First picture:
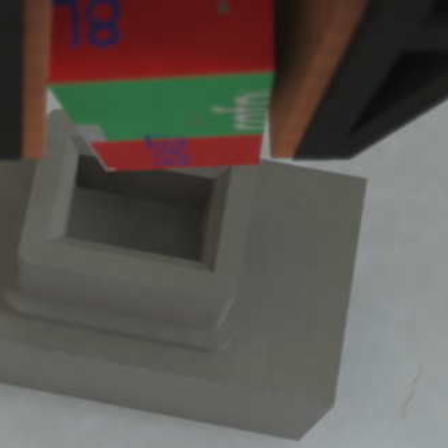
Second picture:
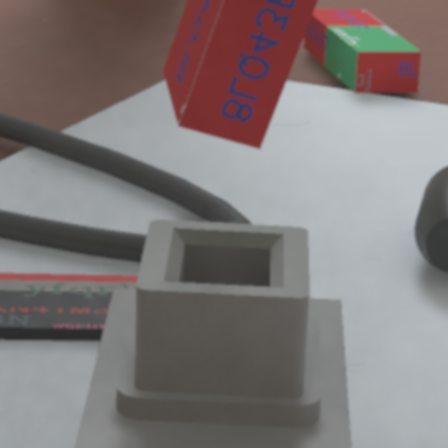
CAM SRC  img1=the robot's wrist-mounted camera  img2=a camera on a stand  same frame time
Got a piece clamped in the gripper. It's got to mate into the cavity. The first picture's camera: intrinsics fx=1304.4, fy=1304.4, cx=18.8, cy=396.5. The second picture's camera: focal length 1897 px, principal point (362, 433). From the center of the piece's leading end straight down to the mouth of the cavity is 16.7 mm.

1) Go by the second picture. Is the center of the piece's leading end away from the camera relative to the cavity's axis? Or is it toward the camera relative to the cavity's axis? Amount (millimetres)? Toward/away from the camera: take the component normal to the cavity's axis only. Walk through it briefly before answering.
The second picture: tip at (210, 109), cavity at (226, 256)
The first picture: tip at (181, 120), cavity at (140, 202)
Let g be the gap along the axis, d the offset away from the second picture's camera, and s the offset to the right in the second picture
s ≈ -2.5 mm
In the second picture it looks 16.5 mm out along the axis: 0.94 g + 0.33 d = 16.5
In the first picture it looks 2.1 mm across the axis (right is positive): 1.0 d + 0.06 s = 2.1
Solving: g = 16.8 mm, d = 2.2 mm
=> Away, 2.2 mm
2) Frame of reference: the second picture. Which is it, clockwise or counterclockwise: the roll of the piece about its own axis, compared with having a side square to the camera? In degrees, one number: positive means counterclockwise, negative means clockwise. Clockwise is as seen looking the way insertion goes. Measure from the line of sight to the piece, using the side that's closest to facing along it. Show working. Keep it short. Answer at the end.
Across its tip, its midline runs from (170, 97) to (249, 120)
Square to the camera, that would run from (170, 93) to (250, 124)
So it's rolled about 15° counterclockwise
=> +15
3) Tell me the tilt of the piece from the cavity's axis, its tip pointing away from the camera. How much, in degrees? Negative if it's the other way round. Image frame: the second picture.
+7
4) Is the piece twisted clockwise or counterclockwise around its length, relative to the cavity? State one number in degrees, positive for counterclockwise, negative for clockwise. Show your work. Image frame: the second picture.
Across its tip, its midline runs from (170, 97) to (249, 120)
Matched to the cavity, that would run from (169, 94) to (250, 123)
So it's rolled about 11° counterclockwise
=> +11
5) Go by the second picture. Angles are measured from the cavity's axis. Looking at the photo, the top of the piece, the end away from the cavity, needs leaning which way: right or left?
left
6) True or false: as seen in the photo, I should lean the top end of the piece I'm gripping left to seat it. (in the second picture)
True
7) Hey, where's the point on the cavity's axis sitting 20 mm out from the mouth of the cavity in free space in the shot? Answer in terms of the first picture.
(158, 124)
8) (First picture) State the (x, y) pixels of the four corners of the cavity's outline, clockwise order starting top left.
(79, 148), (217, 173), (202, 257), (62, 231)
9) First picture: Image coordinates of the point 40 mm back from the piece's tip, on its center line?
(160, 23)
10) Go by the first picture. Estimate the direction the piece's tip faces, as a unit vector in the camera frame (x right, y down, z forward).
[0.16, -0.04, 0.99]
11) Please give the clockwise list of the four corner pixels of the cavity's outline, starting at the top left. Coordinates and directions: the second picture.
(185, 232), (271, 237), (270, 282), (177, 277)
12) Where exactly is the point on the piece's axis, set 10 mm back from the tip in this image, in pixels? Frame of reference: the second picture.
(240, 29)
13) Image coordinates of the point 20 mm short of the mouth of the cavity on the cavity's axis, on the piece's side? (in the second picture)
(233, 86)
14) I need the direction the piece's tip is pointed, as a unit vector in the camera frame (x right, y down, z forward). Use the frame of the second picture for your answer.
[-0.37, 0.81, 0.46]
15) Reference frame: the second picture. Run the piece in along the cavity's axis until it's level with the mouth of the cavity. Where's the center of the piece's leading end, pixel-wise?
(205, 249)
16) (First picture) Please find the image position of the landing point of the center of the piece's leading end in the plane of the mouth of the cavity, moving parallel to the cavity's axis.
(163, 185)
